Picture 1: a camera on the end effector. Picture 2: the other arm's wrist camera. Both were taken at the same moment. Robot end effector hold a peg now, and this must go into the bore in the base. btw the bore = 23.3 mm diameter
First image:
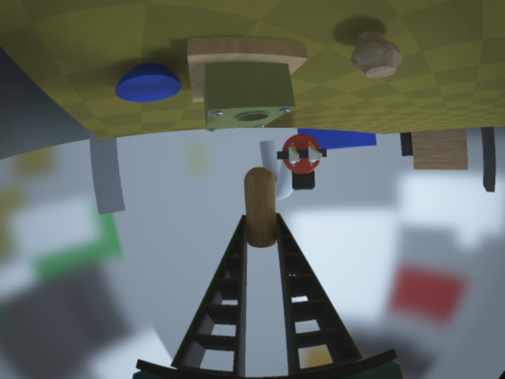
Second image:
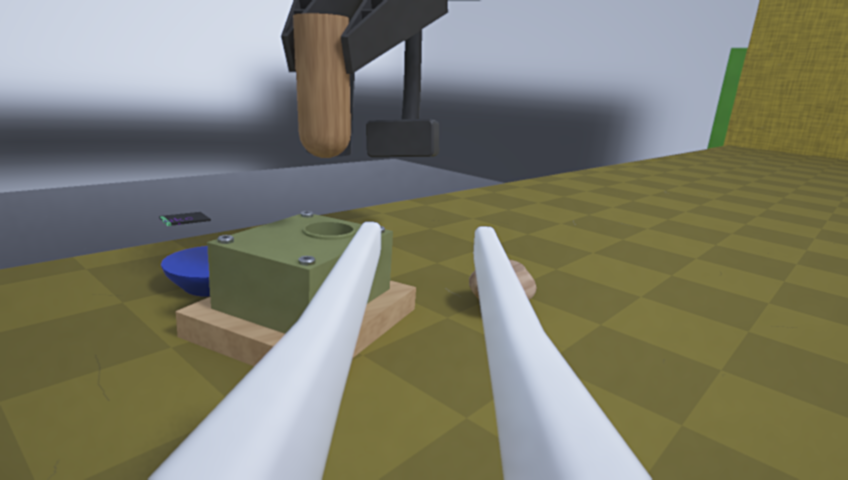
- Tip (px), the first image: (258, 166)
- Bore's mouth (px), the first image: (252, 117)
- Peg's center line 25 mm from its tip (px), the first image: (260, 200)
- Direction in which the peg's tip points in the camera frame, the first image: [-0.06, -0.99, -0.10]
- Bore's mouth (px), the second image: (329, 228)
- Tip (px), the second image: (325, 157)
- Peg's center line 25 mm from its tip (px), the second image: (323, 101)
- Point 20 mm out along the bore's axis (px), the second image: (330, 188)
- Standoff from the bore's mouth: 35.9 mm
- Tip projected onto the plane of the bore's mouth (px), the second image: (324, 232)
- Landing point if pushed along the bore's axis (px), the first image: (252, 119)
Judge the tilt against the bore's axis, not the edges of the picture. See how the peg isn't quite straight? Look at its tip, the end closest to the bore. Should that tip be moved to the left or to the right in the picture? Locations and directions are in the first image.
Left
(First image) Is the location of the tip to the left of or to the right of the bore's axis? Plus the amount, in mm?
0.1 mm right
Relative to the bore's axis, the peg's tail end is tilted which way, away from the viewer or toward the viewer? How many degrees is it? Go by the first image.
0.0 deg
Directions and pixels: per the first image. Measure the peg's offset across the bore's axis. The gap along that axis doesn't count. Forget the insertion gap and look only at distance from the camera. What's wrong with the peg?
Too far from the camera.
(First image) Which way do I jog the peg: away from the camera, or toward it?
toward
